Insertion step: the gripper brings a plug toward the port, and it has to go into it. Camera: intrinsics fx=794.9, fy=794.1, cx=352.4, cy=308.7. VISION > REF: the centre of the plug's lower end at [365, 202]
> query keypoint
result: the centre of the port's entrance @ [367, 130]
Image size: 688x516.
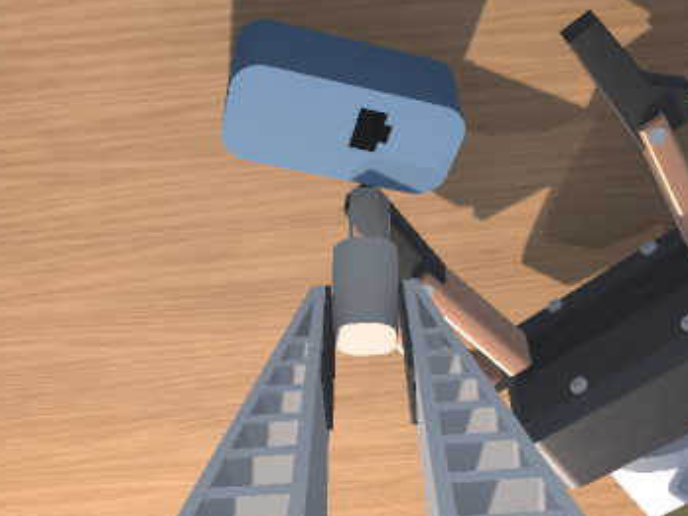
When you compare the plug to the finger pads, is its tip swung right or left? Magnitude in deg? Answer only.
Right, 3 degrees

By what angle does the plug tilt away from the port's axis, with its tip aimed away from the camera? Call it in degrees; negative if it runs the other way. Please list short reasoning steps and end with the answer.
If it were straight, the plug would be seen about 39° from end-on
It's seen about 52° from end-on
Its tail end leans 52 - 39 = 13° away from the camera, so its tip points toward the camera
=> -13

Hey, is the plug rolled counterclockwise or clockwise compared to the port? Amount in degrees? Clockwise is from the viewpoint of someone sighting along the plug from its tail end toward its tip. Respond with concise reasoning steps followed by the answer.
Across its tip, its midline runs from [346, 202] to [384, 201]
Matched to the port, that would run from [347, 198] to [383, 205]
So it's rolled about 20° counterclockwise
=> Counterclockwise, 20 degrees
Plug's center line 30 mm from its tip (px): [365, 314]
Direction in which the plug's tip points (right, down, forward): [0.01, -0.87, 0.50]
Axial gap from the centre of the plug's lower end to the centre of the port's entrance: 28.4 mm
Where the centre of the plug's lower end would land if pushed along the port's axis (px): [360, 131]
